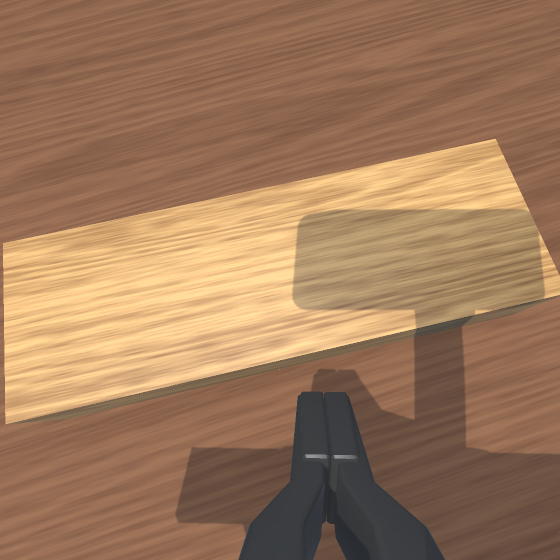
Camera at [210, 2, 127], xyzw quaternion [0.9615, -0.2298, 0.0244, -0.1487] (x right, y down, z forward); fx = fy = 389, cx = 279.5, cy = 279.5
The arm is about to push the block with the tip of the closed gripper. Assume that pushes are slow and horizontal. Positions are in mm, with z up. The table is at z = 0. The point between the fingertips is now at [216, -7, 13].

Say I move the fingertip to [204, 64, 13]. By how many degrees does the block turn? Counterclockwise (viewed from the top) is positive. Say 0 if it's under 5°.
-33

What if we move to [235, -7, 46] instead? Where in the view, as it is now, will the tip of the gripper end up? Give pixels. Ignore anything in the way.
[420, 386]

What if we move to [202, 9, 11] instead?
[251, 389]
